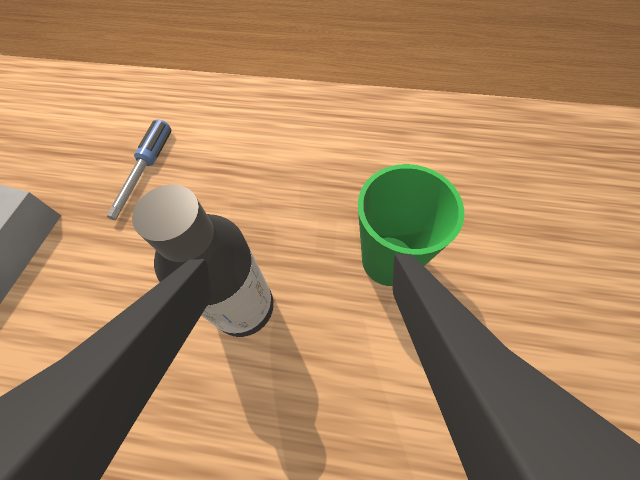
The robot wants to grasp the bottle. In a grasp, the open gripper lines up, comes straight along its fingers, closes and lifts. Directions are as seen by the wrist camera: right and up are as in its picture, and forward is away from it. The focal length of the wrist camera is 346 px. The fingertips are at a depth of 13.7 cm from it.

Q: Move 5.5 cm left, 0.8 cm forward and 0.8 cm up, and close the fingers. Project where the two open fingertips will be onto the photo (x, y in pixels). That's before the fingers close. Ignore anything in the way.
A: (85, 256) and (258, 251)

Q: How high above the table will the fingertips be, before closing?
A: 14.1 cm

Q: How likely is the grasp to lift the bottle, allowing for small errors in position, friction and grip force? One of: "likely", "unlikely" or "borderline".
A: unlikely

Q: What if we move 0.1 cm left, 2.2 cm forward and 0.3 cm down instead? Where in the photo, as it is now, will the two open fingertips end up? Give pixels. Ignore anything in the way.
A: (221, 279) and (379, 275)

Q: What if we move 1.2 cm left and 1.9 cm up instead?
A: (179, 231) and (363, 226)

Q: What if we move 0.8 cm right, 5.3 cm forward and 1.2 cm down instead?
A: (253, 290) and (386, 287)

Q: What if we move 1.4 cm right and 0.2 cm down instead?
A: (244, 283) and (428, 278)
